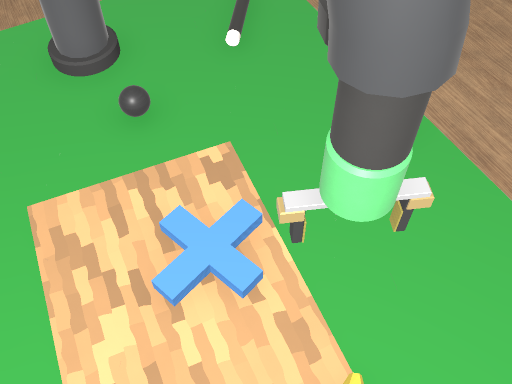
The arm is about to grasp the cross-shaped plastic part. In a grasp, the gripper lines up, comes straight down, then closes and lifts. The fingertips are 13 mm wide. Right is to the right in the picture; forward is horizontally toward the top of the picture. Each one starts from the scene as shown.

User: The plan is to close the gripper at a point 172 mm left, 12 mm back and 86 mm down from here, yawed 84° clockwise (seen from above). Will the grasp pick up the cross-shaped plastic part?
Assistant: No.

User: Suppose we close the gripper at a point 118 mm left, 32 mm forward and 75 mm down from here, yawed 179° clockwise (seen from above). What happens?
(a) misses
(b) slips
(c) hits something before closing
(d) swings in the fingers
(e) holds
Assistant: a

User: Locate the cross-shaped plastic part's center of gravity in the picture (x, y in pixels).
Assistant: (209, 249)

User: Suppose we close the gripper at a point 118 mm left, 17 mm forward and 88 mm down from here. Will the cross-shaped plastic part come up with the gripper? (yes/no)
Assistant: no

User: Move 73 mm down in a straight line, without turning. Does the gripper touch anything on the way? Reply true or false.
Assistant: false

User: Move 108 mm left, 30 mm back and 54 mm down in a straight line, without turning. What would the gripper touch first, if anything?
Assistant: Nothing

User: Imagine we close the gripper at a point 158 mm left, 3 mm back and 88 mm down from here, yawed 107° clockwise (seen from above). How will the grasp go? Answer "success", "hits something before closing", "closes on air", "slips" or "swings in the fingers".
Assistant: hits something before closing
